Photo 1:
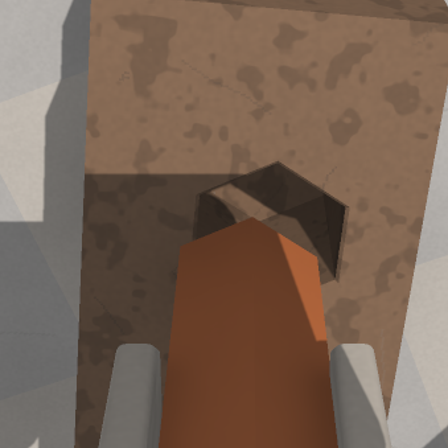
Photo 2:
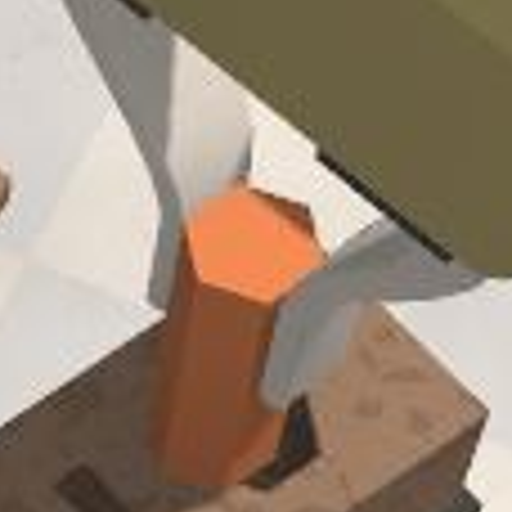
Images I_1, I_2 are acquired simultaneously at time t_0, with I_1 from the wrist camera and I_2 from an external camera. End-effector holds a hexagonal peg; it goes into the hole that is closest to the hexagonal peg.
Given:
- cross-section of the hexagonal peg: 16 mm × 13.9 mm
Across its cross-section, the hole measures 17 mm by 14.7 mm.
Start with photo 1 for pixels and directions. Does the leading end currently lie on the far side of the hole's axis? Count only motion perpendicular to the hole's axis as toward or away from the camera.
yes
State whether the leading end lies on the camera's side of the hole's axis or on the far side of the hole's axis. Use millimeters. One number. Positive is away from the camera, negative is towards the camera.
5
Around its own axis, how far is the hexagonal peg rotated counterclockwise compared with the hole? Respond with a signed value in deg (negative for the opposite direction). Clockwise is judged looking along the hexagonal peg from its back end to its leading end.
0.0
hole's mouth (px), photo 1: (268, 239)
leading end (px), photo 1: (245, 285)
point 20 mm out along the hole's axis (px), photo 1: (273, 355)
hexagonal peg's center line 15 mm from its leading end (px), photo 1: (245, 374)
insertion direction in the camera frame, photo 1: [0.00, -0.40, 0.91]
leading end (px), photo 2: (210, 437)
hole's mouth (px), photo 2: (251, 431)
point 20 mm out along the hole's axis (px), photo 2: (274, 337)
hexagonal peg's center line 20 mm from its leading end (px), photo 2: (231, 343)
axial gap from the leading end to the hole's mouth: 1 mm
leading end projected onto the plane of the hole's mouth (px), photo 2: (209, 441)
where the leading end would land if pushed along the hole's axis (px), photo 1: (245, 280)
